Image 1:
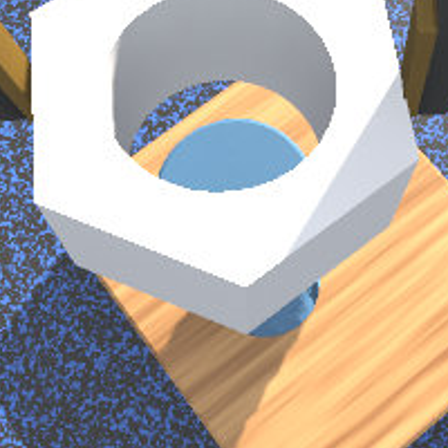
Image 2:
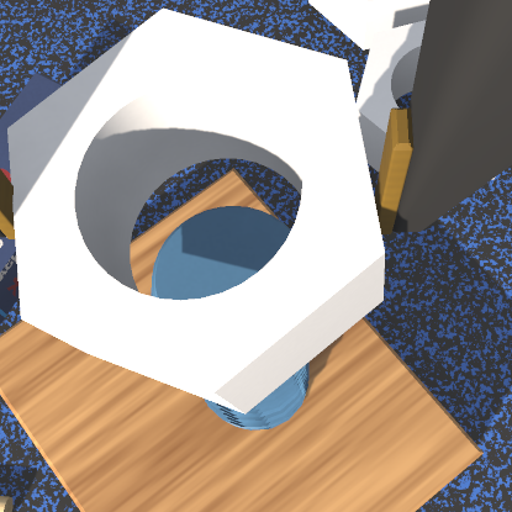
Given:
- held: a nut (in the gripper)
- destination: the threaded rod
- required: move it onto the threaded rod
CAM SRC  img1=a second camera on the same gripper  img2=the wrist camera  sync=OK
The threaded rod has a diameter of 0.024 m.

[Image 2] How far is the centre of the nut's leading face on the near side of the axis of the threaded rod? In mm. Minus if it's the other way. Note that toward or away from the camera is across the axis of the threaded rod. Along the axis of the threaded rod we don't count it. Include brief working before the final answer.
Image 2: lower end at (221, 245), threaded rod at (230, 276)
Image 1: lower end at (225, 164), threaded rod at (234, 192)
Let g be the gap along the axis, d the offset away from image 2's camera, and s the offset to the right in image 2
s ≈ -0.2 mm
In image 2 it looks 4.1 mm out along the axis: 0.36 g + 0.93 d = 4.1
In image 1 it looks 3.7 mm out along the axis: 0.33 g - 0.94 d + 0.09 s = 3.7
Solving: g = 11.3 mm, d = 0.0 mm
Answer: 0.0

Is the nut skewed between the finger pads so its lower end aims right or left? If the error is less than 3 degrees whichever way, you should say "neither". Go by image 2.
Right

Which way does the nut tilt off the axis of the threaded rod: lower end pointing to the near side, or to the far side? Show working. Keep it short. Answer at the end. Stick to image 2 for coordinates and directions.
Lower end at (221, 245)
20 mm back along its center line: (187, 188)
If it were straight, that would be at (203, 174)
The difference has a component of 9.4 px to the near side
At about 8.35 px/mm, that's 9.4 / 8.35 = 1.1 mm
Its top leans asin(1.1 / 20) = 3° that way, so its lower end points to the far side
Answer: Far side

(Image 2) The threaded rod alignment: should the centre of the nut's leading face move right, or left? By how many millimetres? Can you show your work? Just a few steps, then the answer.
Lower end at (221, 245), threaded rod at (230, 276)
Gap along the axis ≈ 11.5 mm
Pushed straight on, it lands at (229, 276)
Its miss has a component of 1.1 px left
Scale that way ≈ 6.95 px/mm
Offset = 1.1 / 6.95 = 0.2 mm
Answer: Right, 0.2 mm
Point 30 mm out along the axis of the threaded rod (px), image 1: (203, 104)
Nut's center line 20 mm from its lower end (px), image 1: (220, 85)
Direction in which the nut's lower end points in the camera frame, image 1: [-0.06, 0.40, 0.92]
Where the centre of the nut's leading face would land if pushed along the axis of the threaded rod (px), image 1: (235, 192)

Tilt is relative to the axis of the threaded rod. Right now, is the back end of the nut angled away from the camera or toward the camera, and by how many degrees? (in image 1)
Away from the camera, 3 degrees

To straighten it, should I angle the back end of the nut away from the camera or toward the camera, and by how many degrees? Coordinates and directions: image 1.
Toward the camera, 3 degrees
